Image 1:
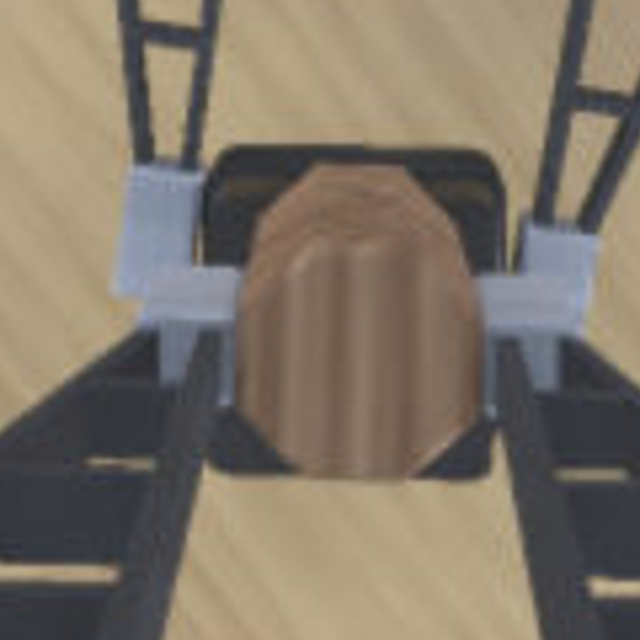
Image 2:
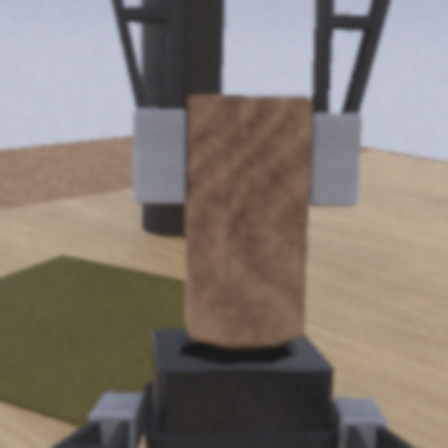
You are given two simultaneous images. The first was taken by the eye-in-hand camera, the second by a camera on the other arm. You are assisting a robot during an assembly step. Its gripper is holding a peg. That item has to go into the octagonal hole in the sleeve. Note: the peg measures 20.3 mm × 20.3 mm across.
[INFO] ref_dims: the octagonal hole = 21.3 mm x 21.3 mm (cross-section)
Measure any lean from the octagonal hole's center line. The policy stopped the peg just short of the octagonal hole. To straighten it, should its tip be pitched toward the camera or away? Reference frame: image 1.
Its tip should be pitched toward the camera.
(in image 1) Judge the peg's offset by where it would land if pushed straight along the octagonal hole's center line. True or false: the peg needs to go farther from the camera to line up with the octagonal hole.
True
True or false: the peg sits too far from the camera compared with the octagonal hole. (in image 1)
False
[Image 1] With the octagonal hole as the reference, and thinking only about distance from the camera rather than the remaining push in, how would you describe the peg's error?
Closer to the camera than the target
